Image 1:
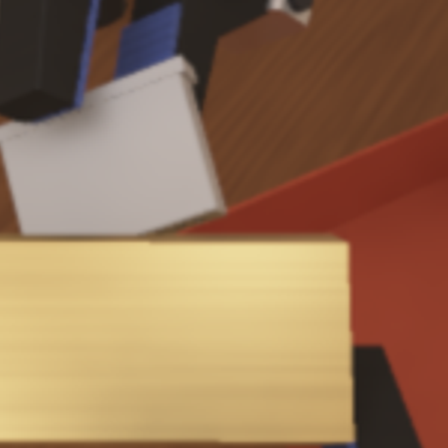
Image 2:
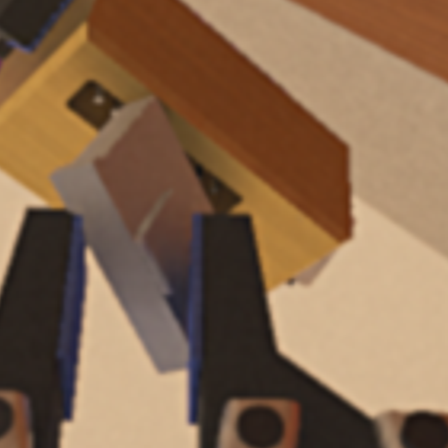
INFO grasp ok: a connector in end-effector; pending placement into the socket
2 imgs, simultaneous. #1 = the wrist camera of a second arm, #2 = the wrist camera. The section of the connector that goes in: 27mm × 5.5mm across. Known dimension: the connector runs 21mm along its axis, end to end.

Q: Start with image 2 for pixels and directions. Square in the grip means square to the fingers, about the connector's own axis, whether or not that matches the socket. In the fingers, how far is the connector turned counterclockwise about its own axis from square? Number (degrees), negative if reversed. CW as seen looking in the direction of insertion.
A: 29

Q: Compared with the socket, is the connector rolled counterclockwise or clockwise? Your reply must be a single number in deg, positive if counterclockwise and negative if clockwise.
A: -19

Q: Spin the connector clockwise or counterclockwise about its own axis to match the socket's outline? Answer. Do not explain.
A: Counterclockwise

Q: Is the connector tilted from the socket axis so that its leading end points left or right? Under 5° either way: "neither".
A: Right

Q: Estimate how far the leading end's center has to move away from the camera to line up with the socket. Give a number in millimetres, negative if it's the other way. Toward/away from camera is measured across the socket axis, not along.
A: -2.3

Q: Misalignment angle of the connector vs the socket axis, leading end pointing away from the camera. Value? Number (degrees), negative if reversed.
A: 7

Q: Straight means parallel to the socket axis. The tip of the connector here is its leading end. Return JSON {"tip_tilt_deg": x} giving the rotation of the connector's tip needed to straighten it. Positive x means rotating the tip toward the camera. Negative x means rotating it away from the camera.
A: {"tip_tilt_deg": 7}
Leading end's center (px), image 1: [128, 244]
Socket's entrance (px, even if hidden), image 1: [90, 268]
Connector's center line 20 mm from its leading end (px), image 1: [91, 104]
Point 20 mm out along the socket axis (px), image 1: [92, 124]
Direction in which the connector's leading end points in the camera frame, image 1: [0.25, 0.96, -0.13]
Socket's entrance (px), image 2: [156, 153]
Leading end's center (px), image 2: [183, 188]
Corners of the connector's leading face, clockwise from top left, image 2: [120, 106], [156, 93], [242, 267], [207, 275]
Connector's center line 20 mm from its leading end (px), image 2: [128, 271]
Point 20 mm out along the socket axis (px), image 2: [133, 255]
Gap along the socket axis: 3.5 mm
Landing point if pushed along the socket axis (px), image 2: [185, 172]
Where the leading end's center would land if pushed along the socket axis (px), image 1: [128, 269]
